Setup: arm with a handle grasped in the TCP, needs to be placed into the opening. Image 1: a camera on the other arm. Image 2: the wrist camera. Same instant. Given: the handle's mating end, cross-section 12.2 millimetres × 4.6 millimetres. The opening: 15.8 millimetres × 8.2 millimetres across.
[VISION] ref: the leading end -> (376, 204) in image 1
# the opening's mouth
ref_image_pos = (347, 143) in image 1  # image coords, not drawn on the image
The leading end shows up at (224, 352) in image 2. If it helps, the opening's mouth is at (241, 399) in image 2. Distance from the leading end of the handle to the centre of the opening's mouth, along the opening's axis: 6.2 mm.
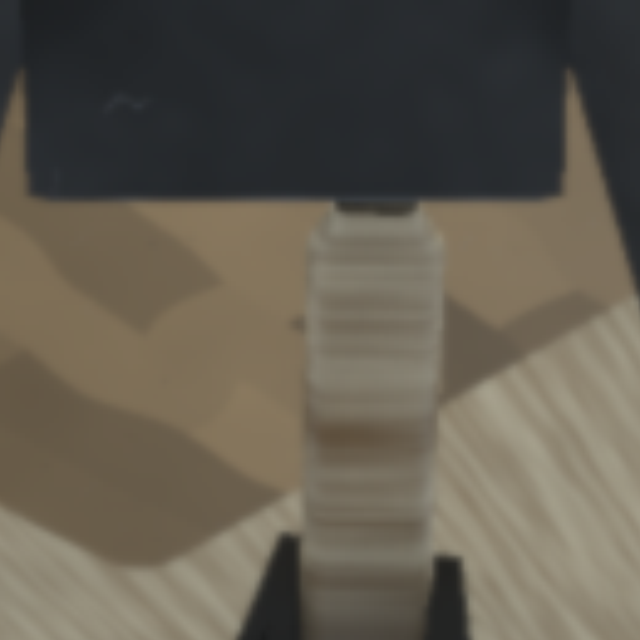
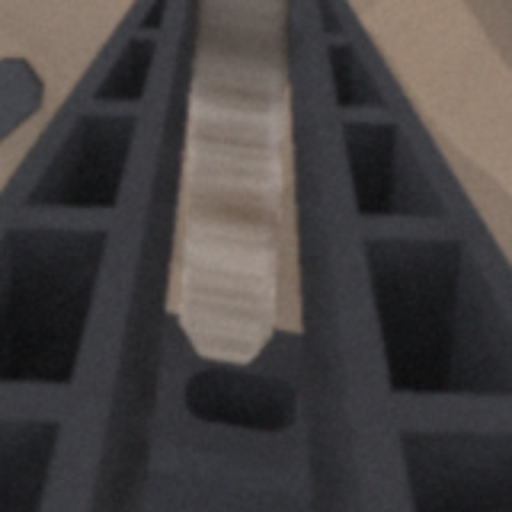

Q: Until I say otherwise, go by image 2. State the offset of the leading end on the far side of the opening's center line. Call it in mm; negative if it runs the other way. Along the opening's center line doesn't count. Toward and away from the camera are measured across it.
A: 1.1
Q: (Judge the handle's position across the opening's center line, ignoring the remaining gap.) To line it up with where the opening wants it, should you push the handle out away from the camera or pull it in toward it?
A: Pull in
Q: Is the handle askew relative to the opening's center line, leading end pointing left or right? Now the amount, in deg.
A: Left, 1 degree
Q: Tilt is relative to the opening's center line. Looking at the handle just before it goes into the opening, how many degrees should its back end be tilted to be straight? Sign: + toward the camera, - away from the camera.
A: +4°
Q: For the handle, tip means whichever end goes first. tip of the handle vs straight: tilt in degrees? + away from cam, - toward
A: -4°
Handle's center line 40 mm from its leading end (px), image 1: (366, 580)
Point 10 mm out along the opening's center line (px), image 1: (347, 249)
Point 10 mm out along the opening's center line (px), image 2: (243, 334)
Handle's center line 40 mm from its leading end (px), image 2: (240, 67)
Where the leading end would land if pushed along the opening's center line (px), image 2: (223, 391)
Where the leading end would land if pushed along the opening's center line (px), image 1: (377, 138)
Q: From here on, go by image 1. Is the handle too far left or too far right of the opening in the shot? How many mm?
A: Right, 2.5 mm
